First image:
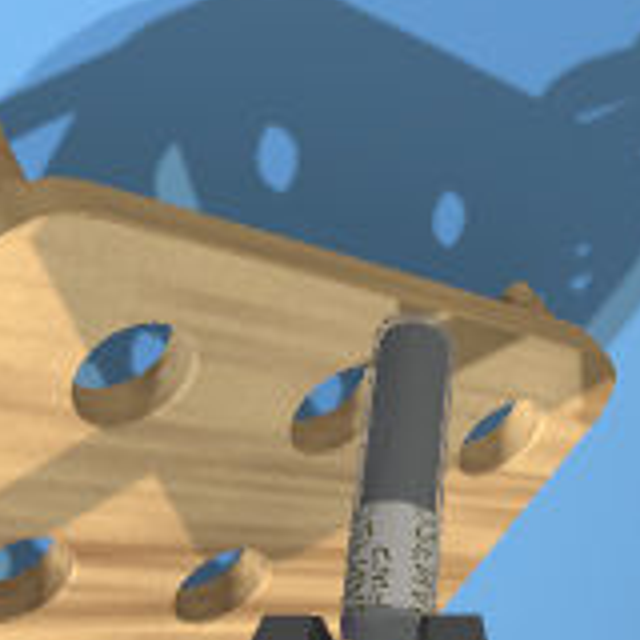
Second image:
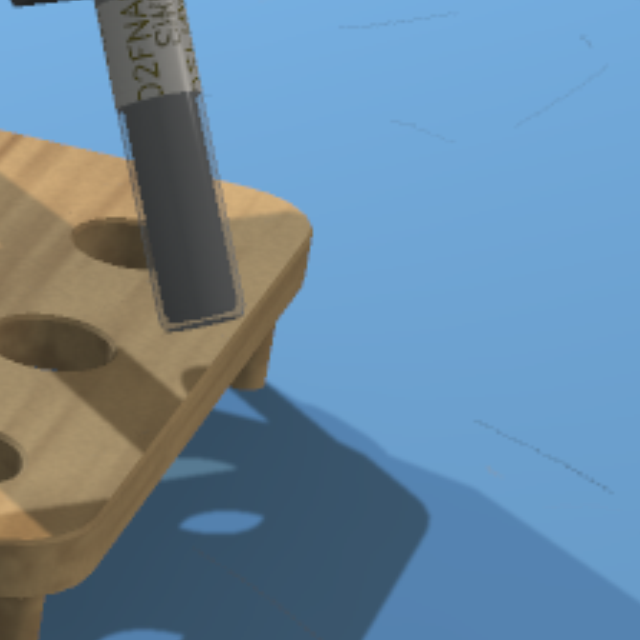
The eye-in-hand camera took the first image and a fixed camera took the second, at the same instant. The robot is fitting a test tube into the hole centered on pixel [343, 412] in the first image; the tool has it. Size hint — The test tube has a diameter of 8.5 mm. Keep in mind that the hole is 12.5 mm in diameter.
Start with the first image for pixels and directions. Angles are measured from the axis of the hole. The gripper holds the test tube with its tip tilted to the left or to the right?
The tip is tilted to the right.
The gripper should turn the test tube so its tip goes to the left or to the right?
So the tip goes to the left.
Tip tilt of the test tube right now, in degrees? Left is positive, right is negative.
-34°
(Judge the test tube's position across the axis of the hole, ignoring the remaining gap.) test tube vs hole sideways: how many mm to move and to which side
11 mm, left
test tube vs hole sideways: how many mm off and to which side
11 mm, right
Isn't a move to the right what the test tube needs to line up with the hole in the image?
No
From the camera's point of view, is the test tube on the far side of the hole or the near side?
The near side
